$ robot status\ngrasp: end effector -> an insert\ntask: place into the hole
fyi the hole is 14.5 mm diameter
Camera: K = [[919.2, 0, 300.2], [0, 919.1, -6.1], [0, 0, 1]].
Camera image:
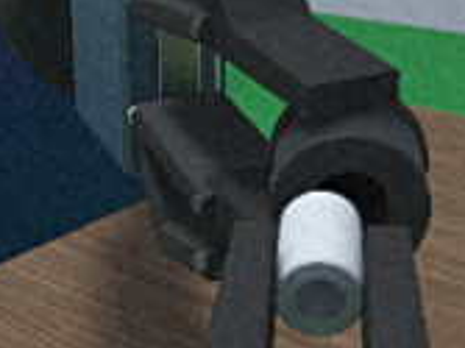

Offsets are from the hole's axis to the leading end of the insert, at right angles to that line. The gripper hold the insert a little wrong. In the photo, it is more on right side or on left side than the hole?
Left side
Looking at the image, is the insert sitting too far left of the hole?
Yes
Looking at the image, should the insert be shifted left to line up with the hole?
No
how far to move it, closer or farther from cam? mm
farther, 1.2 mm
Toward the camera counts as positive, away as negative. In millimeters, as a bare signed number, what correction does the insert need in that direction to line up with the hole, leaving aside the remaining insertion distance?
-1.2
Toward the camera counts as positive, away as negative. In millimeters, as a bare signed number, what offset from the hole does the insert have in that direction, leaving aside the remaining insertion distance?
1.2
